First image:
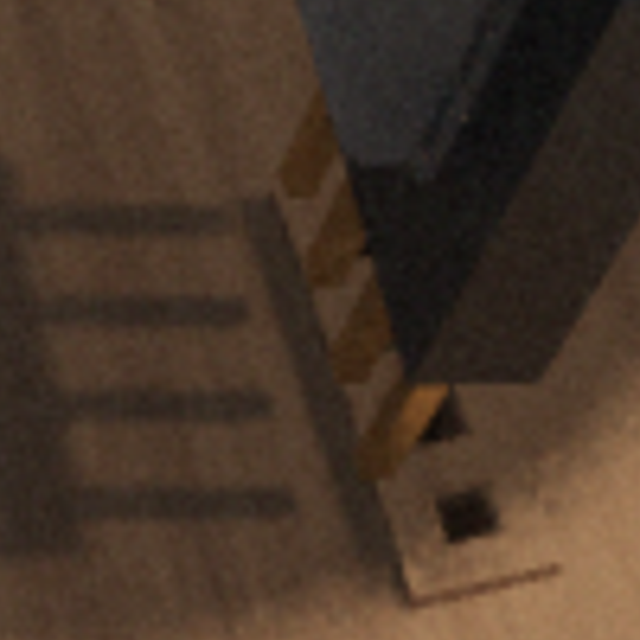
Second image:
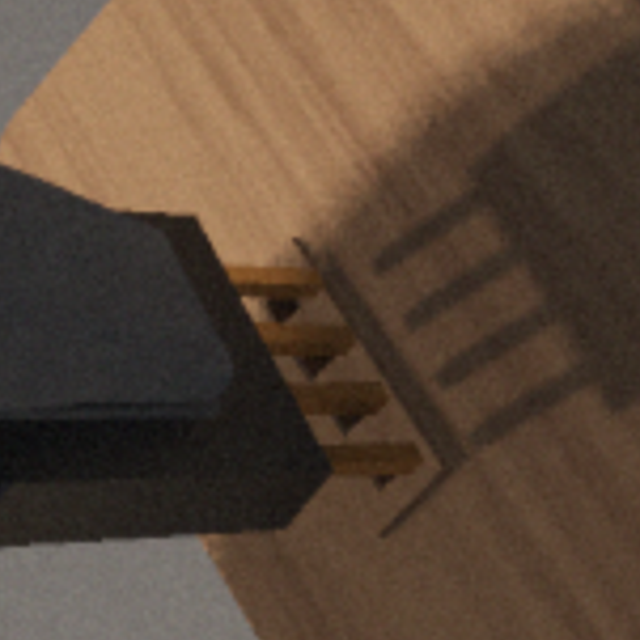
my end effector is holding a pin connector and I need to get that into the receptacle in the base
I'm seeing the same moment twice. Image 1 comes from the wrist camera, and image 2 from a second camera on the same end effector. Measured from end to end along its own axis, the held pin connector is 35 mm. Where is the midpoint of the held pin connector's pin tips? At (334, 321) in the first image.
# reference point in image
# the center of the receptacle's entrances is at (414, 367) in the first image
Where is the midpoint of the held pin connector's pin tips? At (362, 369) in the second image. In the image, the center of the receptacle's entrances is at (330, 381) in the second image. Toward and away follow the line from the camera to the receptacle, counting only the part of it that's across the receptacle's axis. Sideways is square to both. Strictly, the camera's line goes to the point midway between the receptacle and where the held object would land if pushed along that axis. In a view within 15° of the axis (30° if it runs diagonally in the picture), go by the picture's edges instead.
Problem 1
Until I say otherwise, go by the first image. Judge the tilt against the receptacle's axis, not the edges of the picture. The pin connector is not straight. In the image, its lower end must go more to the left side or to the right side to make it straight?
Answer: right

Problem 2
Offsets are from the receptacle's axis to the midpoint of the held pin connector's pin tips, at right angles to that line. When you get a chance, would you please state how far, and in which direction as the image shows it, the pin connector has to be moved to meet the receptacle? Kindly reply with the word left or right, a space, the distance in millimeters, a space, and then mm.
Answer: right 4.0 mm

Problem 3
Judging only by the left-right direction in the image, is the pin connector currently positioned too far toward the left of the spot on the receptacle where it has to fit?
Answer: Yes

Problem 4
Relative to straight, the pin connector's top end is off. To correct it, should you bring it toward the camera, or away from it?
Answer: toward

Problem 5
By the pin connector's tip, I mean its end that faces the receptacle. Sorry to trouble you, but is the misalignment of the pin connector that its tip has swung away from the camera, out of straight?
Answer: No

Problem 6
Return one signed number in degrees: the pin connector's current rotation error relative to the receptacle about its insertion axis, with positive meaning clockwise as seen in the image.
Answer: 4

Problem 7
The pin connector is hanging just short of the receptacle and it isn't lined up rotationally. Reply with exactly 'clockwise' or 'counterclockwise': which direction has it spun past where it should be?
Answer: clockwise
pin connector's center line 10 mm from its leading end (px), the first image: (405, 186)
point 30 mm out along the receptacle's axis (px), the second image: (23, 307)
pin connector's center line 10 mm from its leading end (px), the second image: (250, 368)
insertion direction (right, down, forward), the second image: [0.53, 0.15, 0.84]
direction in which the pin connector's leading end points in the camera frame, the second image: [0.67, 0.00, 0.74]
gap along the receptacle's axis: 1.7 mm
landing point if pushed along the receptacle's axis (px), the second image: (377, 372)
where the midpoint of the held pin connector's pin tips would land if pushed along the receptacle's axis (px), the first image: (330, 342)

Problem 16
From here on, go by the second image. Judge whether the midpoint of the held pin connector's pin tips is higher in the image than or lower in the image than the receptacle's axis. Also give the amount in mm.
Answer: higher, 1.4 mm
